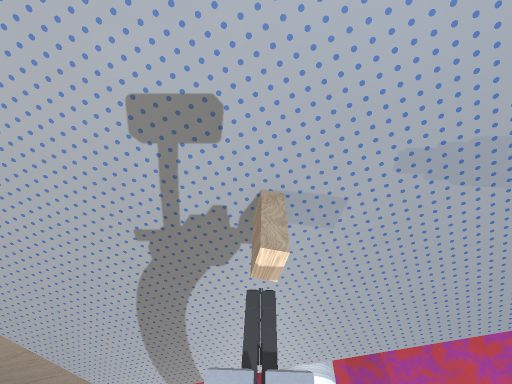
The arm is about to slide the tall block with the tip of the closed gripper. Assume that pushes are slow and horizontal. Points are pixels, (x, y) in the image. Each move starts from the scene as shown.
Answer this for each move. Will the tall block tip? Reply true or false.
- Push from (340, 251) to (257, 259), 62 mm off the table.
true
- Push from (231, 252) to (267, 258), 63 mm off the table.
true
